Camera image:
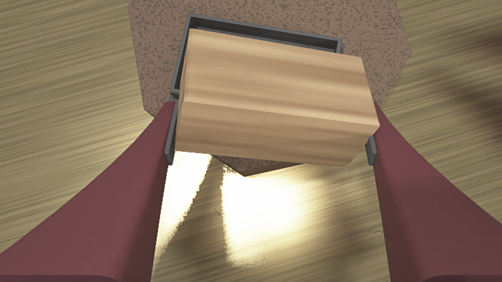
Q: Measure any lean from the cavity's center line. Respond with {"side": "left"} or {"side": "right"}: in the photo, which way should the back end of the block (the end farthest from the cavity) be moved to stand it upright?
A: {"side": "left"}
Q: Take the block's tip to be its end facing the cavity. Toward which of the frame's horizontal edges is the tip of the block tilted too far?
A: Toward the bottom edge
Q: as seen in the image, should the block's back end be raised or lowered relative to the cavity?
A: it should be lowered.
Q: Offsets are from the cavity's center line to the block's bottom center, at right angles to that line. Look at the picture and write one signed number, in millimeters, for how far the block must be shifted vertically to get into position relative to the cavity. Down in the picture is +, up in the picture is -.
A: -22.6 mm
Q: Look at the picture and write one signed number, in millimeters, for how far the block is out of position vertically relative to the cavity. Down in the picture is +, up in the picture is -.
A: +22.6 mm
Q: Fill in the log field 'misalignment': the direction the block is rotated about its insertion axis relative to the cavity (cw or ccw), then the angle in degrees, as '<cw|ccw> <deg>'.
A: ccw 10
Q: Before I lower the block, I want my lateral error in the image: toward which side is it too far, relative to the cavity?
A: The right.
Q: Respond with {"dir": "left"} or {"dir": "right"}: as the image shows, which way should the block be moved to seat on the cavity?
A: {"dir": "left"}
